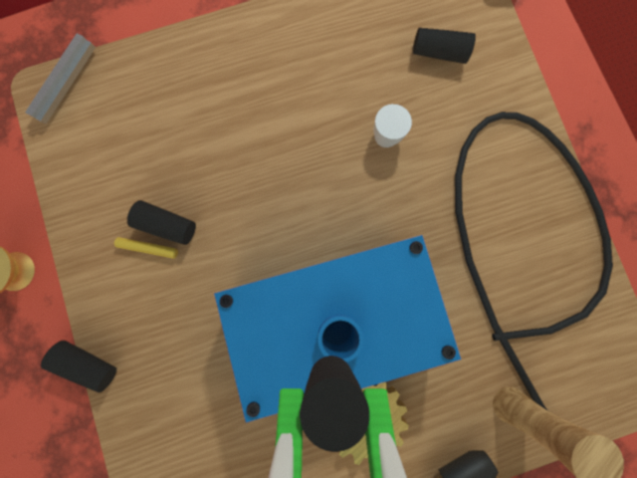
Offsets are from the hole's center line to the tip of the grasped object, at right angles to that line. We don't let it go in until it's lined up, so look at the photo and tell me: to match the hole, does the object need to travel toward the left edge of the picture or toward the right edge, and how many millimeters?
Toward the right edge, 6.1 mm
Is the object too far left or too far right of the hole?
left
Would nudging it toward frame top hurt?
No
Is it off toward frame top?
No
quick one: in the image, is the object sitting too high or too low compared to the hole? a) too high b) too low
b
